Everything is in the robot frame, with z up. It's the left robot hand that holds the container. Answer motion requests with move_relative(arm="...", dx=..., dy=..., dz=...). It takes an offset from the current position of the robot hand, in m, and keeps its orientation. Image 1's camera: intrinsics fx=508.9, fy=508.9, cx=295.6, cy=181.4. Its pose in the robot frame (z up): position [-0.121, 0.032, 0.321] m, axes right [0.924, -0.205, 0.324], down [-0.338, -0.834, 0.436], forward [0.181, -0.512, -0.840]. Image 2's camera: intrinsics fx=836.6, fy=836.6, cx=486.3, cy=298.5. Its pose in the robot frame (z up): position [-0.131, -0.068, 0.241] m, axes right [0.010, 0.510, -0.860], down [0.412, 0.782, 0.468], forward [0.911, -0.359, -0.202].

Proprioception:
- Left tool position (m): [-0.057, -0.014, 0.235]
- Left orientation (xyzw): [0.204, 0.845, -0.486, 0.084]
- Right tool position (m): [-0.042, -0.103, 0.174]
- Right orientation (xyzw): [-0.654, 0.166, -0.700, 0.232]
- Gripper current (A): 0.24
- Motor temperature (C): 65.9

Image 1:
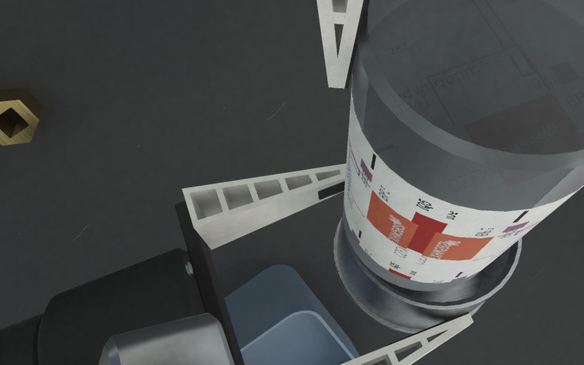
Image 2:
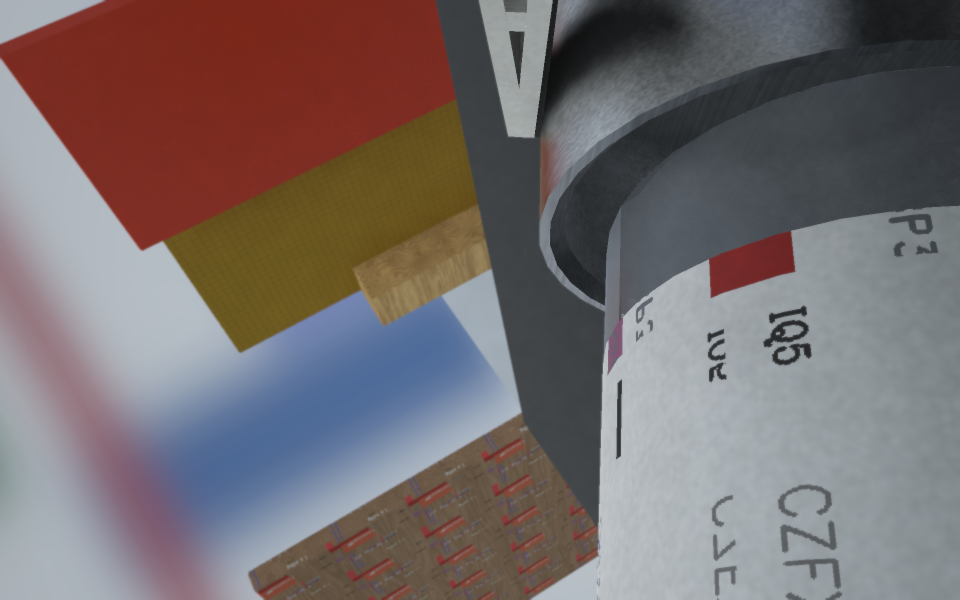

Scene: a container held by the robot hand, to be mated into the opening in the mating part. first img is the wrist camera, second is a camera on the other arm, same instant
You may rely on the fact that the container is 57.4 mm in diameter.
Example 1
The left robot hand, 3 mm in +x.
move_relative(arm="left", dx=0.003, dy=0.000, dz=0.000)
